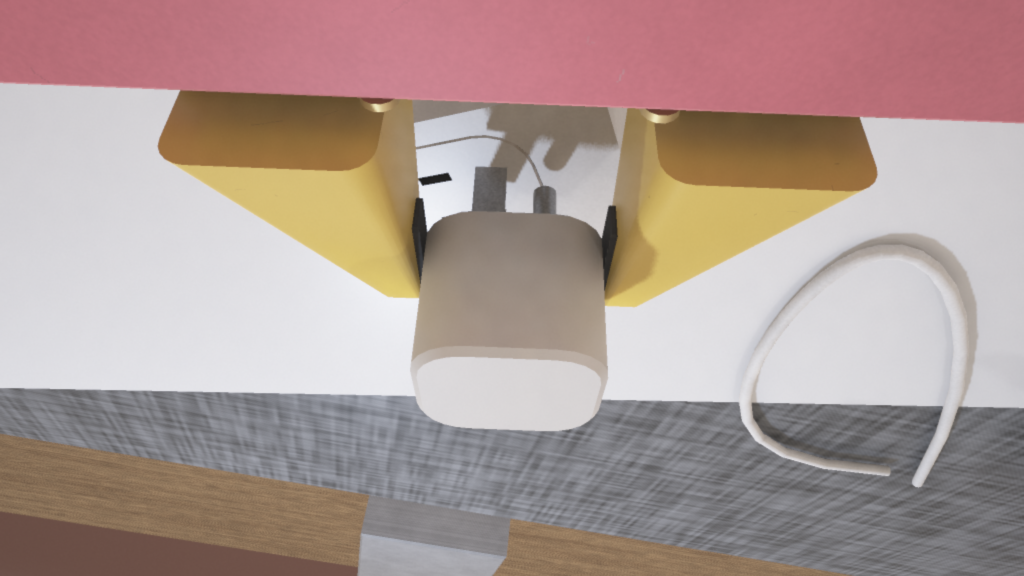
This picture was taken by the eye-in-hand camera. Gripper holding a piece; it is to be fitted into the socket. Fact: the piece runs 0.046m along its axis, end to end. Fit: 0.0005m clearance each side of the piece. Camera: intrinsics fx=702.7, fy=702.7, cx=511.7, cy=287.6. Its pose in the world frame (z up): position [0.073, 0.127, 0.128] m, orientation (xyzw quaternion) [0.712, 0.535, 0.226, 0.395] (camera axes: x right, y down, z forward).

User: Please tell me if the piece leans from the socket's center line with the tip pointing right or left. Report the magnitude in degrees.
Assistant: 4 deg left
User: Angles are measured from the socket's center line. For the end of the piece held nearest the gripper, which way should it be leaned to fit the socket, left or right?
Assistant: left
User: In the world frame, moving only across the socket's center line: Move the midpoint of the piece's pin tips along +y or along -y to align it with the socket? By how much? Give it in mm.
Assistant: 12.6 mm -y
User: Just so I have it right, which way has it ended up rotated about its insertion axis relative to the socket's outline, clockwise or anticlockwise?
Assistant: Clockwise
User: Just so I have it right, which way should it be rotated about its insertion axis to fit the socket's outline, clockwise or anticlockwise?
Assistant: Anticlockwise
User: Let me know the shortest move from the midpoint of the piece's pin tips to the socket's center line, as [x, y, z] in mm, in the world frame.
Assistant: [3.0, -12.6, 0.0]
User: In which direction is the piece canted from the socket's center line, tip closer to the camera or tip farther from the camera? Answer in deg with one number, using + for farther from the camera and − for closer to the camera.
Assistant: -2
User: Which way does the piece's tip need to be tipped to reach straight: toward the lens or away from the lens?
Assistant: Away from the lens, by 2°.
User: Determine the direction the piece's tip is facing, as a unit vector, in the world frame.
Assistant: [-0.07, -0.05, -1.00]
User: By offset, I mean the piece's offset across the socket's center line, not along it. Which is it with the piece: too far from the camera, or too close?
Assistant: Too close to the camera, 8.4 mm.
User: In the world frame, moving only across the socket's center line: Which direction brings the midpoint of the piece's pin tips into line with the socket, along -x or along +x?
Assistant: +x
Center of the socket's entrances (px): (468, 195)
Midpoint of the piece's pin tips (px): (516, 190)
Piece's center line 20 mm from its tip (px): (513, 270)
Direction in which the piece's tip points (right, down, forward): [0.03, -0.83, 0.55]
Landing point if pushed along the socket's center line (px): (518, 176)
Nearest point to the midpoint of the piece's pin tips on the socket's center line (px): (465, 209)
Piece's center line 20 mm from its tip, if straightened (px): (506, 266)
